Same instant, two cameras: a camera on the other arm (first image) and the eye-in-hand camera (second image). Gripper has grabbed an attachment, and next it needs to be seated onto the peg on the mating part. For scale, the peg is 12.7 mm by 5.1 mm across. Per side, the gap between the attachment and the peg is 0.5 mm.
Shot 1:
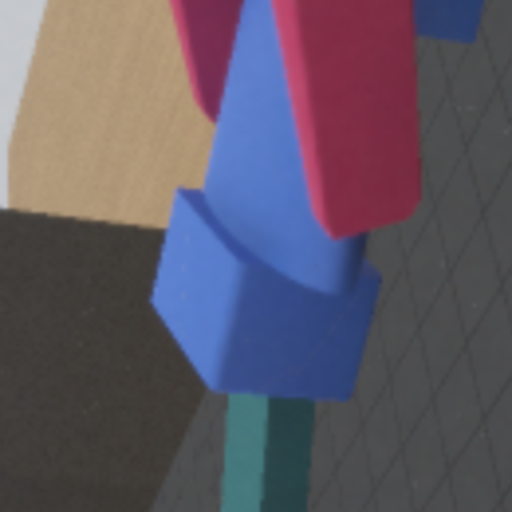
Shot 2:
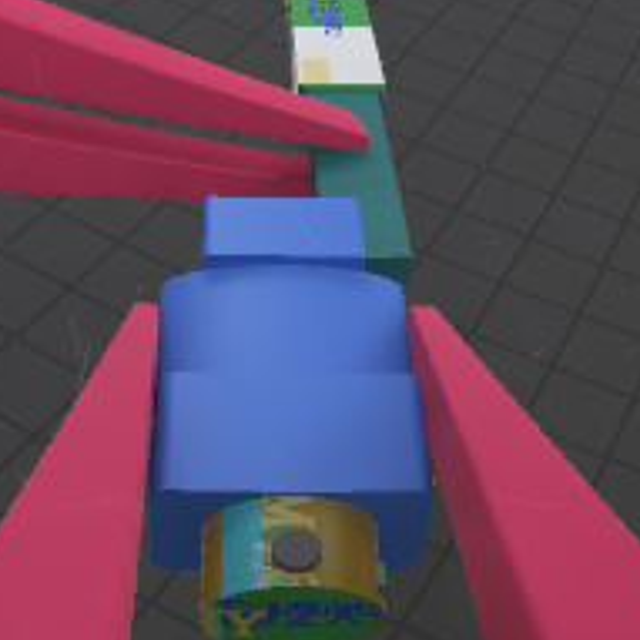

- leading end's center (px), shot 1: (246, 350)
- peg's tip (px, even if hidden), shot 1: (277, 305)
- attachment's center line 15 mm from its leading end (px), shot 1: (282, 200)
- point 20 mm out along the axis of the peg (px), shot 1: (289, 118)
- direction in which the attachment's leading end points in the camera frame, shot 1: [-0.20, 0.97, 0.10]
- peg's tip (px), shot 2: (367, 271)
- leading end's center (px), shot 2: (279, 233)
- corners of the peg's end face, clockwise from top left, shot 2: (324, 257), (412, 257), (409, 285), (322, 285)
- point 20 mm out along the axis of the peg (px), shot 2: (379, 354)
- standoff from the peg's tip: 1.3 mm
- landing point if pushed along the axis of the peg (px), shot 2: (279, 228)
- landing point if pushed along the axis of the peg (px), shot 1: (245, 363)
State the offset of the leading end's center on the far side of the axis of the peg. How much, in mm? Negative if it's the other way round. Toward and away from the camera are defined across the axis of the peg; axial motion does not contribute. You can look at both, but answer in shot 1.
-14.8
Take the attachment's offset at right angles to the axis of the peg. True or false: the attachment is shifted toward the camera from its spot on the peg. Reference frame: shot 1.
True
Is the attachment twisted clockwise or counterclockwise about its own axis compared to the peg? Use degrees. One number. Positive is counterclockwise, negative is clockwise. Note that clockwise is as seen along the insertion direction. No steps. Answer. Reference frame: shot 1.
0
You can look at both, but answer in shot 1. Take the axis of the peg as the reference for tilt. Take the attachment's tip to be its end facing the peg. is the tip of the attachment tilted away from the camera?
no
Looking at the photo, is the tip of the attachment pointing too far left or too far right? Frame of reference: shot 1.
It's pointing too far left.
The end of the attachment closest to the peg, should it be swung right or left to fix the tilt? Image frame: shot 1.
It should be swung right.
